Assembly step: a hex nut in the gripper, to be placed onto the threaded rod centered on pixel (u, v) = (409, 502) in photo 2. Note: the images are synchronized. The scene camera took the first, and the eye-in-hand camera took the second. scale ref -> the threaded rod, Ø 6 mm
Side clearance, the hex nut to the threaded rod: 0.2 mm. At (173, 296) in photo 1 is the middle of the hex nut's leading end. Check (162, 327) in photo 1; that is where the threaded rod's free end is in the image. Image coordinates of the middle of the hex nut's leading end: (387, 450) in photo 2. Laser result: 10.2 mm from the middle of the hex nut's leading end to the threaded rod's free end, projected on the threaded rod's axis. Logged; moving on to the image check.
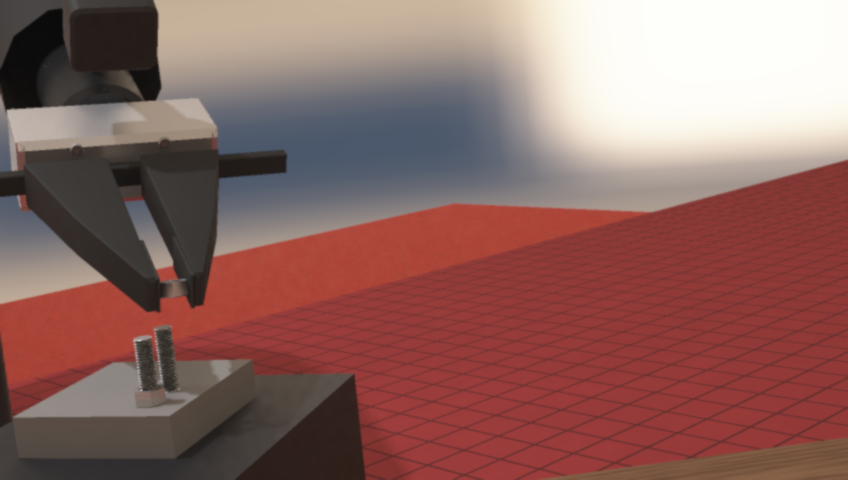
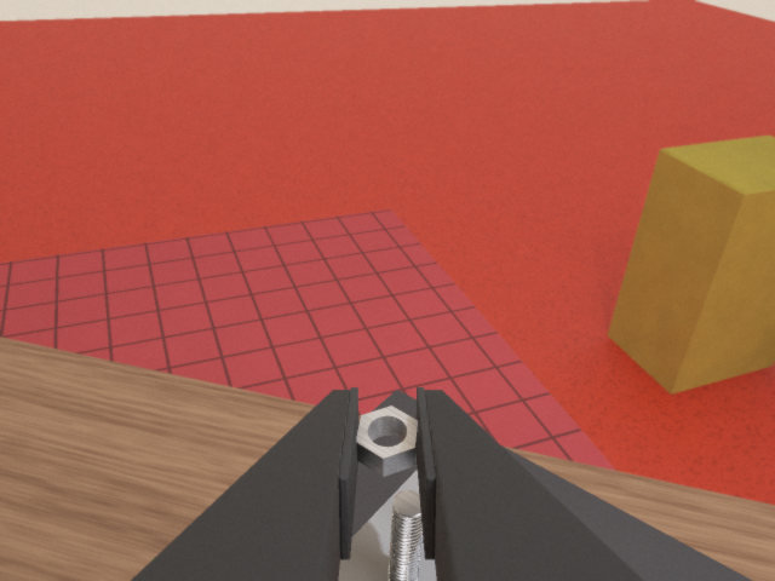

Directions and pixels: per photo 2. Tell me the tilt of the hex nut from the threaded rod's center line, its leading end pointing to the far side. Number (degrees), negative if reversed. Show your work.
If it were straight, the hex nut would be seen about 43° from end-on
It's seen about 38° from end-on
Its tail end leans 43 - 38 = 5° to the near side, so its leading end points to the far side
Final answer: 5

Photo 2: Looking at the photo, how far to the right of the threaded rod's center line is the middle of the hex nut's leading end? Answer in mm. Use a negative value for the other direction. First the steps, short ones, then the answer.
Leading end at (387, 450), threaded rod at (409, 502)
Gap along the axis ≈ 10.2 mm
Pushed straight on, it lands at (384, 491)
Its miss has a component of 25.7 px left
Scale that way ≈ 5.7 px/mm
Offset = 25.7 / 5.7 = 4.5 mm
Final answer: -4.5

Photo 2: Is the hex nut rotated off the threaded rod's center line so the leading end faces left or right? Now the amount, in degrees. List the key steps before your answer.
Leading end at (387, 450)
10 mm back along its center line: (387, 410)
If it were straight, that would be at (390, 407)
The difference has a component of 2.3 px left
At about 6.25 px/mm, that's 2.3 / 6.25 = 0.4 mm
Its tail end leans asin(0.4 / 10) = 2° that way, so its leading end points right
Final answer: right, 2 degrees

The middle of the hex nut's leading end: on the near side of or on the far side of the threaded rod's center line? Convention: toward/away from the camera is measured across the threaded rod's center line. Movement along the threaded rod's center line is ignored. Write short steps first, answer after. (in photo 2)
Photo 2: leading end at (387, 450), threaded rod at (409, 502)
Photo 1: leading end at (173, 296), threaded rod at (162, 327)
Let g be the gap along the axis, d the offset away from photo 2's camera, and s the offset to the right in photo 2
s ≈ -4.5 mm
In photo 2 it looks 7.9 mm out along the axis: 0.63 g + 0.77 d + 0.02 s = 7.9
In photo 1 it looks 9.6 mm out along the axis: 0.98 g - 0.2 d - 0.01 s = 9.6
Solving: g = 10.2 mm, d = 2.1 mm
Final answer: far side
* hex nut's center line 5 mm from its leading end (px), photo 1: (171, 281)
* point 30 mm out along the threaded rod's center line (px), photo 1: (151, 238)
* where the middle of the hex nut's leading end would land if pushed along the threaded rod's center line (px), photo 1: (176, 326)

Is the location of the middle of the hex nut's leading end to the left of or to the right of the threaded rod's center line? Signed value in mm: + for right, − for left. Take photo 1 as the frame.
4.7

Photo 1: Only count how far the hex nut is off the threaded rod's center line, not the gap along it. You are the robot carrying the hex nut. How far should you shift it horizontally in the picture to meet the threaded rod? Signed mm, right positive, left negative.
-4.7 mm
